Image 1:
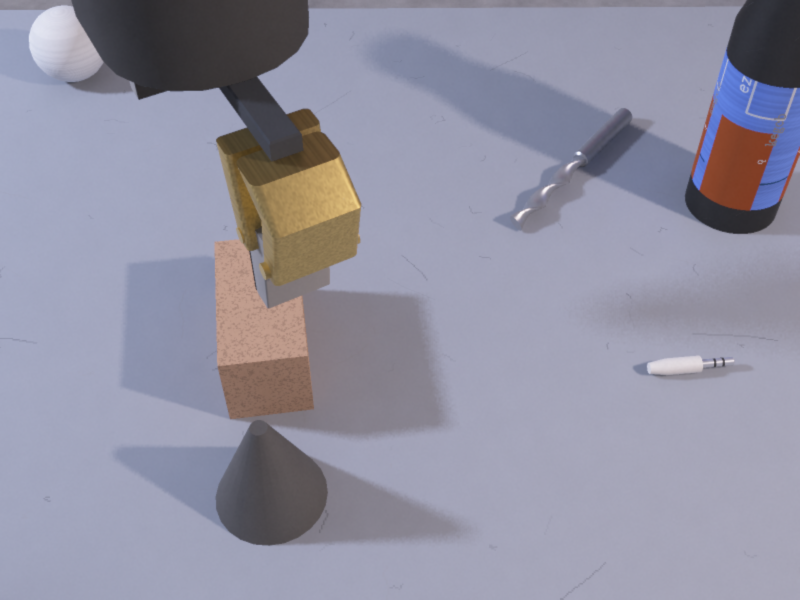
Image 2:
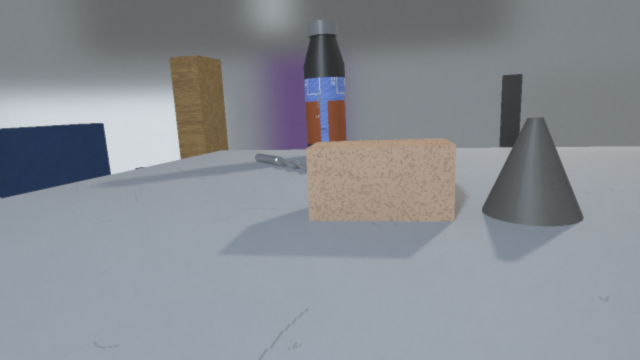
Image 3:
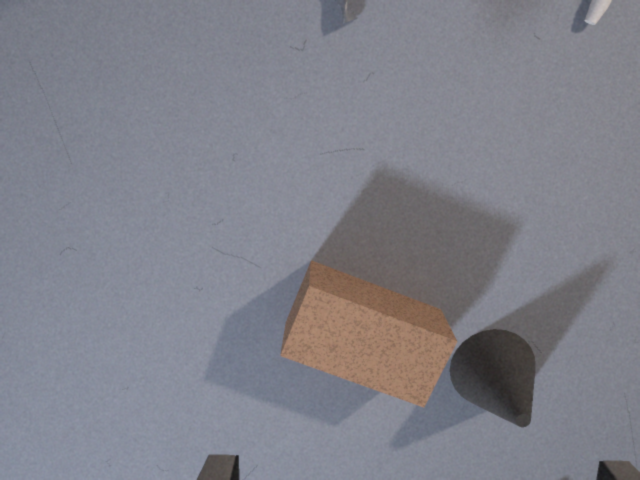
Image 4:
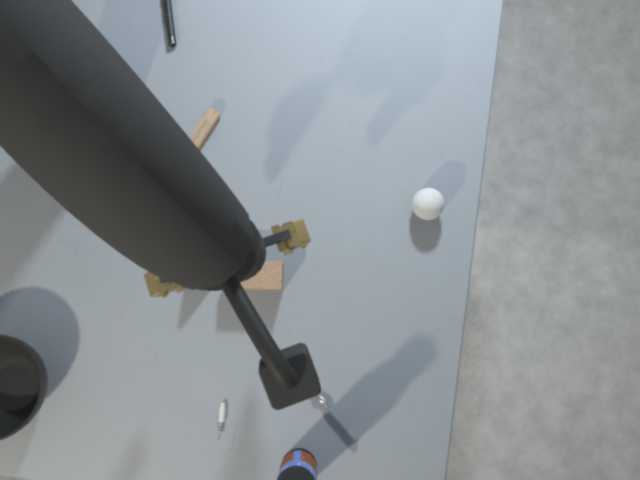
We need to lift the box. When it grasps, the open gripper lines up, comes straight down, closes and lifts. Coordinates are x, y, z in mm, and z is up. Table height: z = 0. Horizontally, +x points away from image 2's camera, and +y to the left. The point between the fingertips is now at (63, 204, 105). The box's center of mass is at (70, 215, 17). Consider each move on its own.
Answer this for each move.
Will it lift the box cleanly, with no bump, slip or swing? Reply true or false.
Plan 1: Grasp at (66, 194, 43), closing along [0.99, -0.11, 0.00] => false
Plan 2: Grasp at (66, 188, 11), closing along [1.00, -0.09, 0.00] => true
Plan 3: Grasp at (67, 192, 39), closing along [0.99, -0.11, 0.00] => false
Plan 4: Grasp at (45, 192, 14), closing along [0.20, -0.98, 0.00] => false
